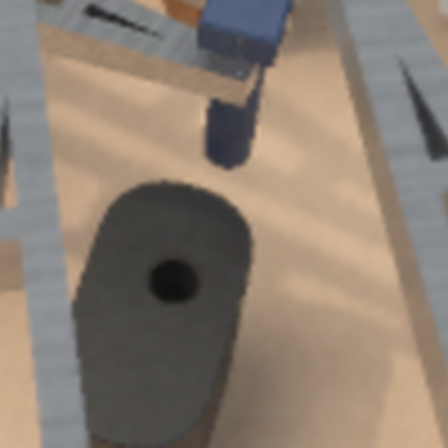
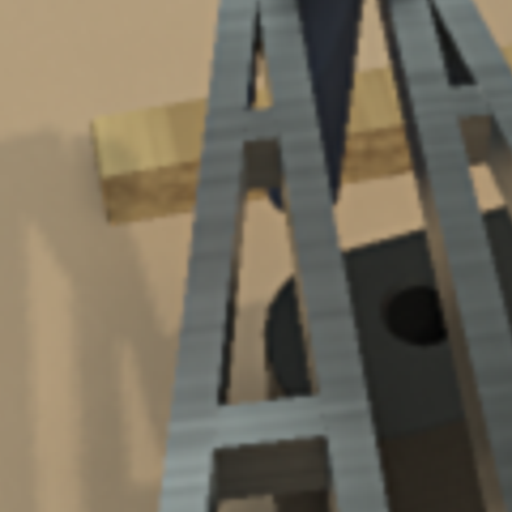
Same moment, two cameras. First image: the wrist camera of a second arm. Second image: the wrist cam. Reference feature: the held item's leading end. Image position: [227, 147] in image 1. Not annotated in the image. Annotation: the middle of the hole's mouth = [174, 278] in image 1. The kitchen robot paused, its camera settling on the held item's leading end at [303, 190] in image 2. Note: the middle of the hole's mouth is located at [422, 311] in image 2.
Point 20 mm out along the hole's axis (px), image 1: [182, 212]
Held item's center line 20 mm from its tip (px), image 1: [237, 79]
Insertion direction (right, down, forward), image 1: [-0.02, 0.49, 0.87]
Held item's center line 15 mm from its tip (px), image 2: [314, 82]
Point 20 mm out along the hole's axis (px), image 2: [428, 193]
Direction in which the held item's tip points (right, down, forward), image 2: [-0.04, 0.67, 0.74]
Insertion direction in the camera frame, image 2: [0.05, 0.65, 0.76]
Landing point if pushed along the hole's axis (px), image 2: [307, 316]
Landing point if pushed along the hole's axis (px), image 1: [215, 220]
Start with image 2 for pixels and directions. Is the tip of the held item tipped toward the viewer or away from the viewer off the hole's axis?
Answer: Toward
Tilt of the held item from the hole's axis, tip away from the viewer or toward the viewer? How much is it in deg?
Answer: 2.0 deg toward
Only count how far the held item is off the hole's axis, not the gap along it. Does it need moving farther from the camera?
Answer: Yes.
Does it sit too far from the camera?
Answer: No.
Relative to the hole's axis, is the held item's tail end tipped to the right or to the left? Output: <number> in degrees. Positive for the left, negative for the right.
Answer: -4.9
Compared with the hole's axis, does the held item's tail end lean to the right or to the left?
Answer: Right
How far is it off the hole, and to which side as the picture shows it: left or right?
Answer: 12.1 mm to the left
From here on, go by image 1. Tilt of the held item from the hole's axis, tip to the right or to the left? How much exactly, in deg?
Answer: 0.6 deg right
